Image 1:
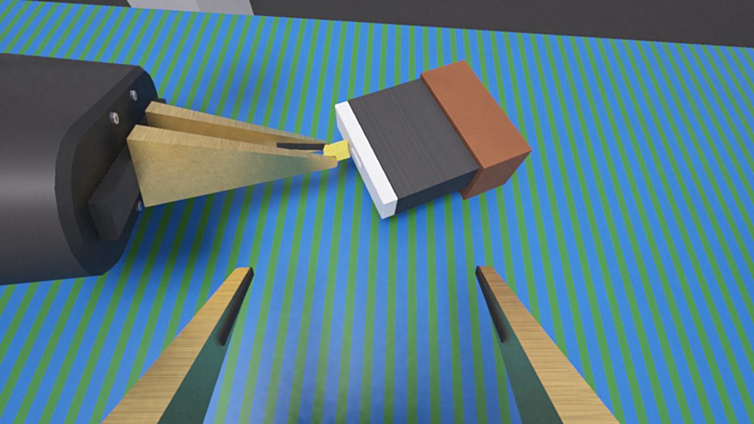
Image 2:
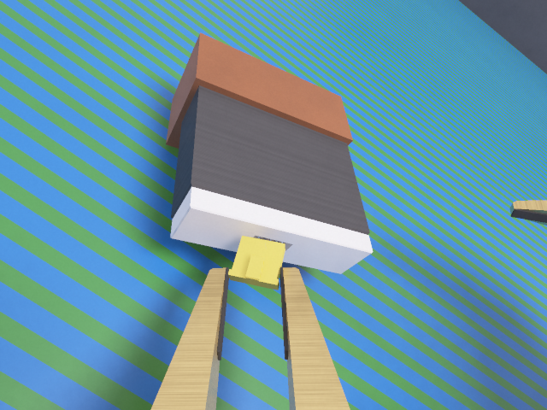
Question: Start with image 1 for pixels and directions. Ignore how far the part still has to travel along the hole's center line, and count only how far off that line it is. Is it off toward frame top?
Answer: Yes

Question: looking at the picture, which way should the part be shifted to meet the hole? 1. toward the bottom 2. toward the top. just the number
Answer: 1

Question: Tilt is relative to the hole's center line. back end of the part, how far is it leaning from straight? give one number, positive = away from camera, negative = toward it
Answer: +18°

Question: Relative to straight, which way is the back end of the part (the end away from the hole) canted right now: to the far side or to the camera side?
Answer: Far side

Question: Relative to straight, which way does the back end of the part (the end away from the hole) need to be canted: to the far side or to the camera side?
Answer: Camera side
